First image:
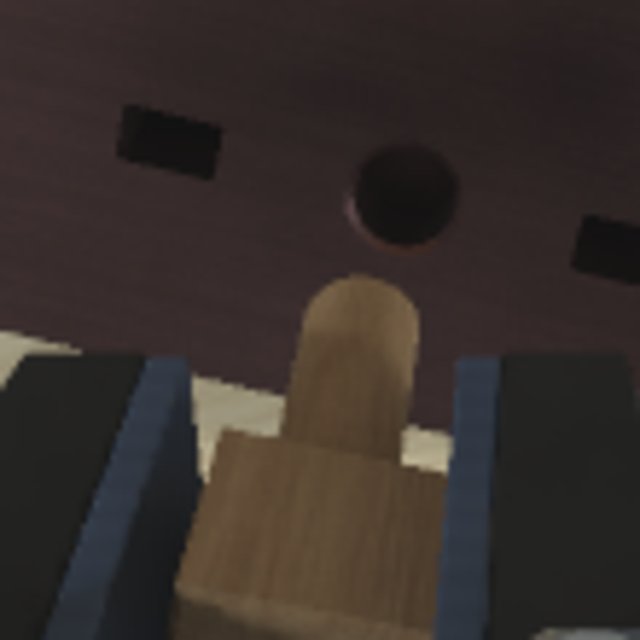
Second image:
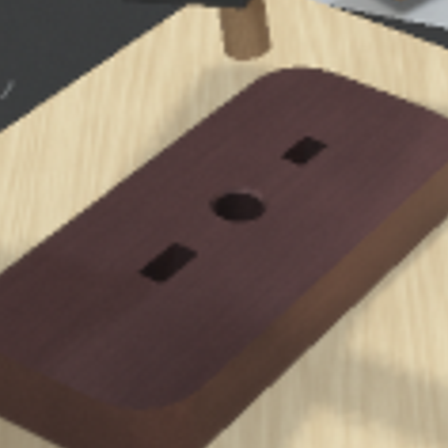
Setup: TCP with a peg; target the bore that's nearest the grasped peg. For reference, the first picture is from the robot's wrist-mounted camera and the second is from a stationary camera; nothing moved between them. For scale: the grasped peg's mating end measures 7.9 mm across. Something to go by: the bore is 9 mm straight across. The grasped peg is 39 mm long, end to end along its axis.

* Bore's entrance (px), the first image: (404, 199)
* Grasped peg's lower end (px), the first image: (362, 326)
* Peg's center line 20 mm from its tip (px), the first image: (330, 497)
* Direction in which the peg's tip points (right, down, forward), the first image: [0.00, -0.49, 0.87]
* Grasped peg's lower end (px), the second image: (247, 48)
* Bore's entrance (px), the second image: (239, 204)
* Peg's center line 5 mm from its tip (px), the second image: (243, 22)
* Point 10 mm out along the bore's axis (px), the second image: (240, 157)
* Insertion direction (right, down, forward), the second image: [-0.07, 0.87, 0.49]
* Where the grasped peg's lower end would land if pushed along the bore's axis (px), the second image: (242, 205)
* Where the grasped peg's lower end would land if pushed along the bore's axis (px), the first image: (403, 191)

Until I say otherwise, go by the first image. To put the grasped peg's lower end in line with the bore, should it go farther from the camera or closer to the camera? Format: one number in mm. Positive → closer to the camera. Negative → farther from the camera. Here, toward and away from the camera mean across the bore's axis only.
-1

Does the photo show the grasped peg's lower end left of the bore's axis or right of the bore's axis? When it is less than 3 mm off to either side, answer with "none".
none

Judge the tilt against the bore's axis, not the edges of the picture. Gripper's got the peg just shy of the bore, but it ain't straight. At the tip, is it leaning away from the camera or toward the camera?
Toward

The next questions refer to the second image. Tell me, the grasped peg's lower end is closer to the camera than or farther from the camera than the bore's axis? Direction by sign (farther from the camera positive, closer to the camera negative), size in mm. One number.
0
